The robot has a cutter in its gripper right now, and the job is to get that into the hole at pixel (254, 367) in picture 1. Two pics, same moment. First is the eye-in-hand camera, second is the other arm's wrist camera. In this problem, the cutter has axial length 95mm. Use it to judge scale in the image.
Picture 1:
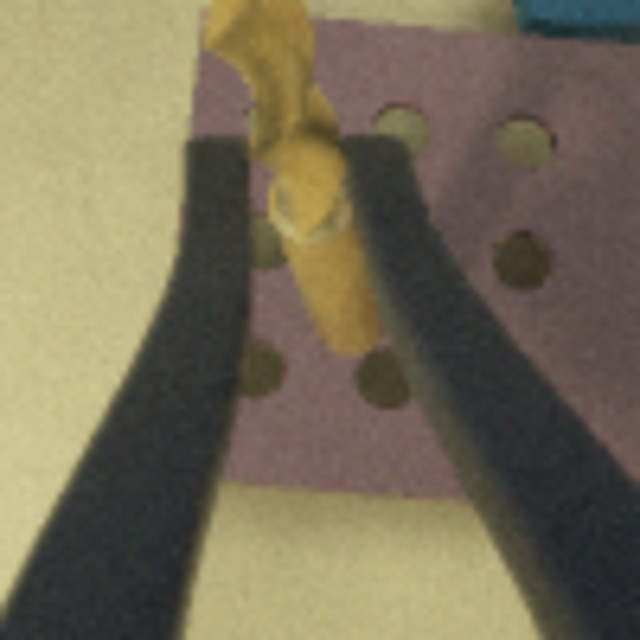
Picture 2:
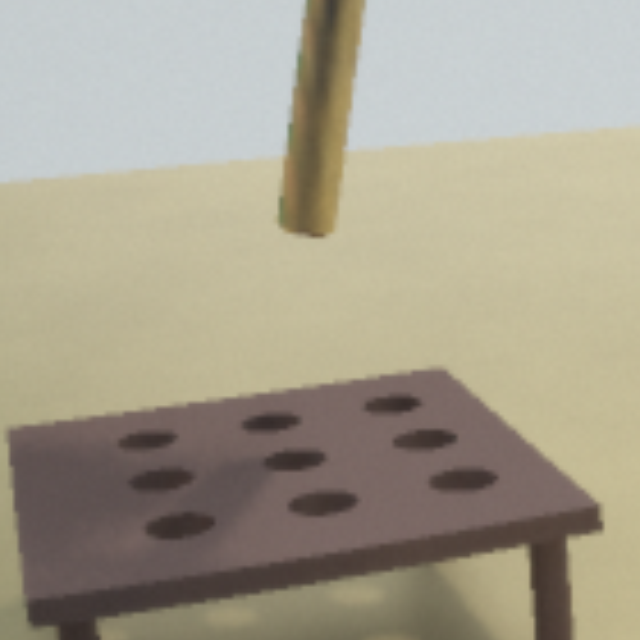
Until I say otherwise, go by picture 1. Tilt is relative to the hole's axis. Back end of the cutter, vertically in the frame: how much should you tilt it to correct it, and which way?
4°, down
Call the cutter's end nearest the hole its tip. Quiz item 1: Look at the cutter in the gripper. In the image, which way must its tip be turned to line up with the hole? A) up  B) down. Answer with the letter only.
A
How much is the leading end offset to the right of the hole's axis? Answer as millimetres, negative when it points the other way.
10.8
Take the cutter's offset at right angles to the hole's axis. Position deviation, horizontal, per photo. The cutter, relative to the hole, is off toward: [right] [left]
Right
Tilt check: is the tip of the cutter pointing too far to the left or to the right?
right
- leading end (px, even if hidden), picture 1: (352, 323)
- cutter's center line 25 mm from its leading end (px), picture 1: (330, 256)
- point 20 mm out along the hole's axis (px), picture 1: (260, 334)
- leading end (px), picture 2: (305, 231)
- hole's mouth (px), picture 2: (392, 404)
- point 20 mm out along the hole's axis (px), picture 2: (380, 275)
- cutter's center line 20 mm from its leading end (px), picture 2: (322, 95)
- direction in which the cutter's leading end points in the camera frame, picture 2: [-0.16, 0.98, 0.14]
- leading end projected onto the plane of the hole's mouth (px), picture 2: (322, 416)
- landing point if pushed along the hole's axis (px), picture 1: (331, 370)
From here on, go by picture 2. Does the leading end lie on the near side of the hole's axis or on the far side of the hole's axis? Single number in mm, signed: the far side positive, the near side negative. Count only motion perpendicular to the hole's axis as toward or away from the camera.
-2.7
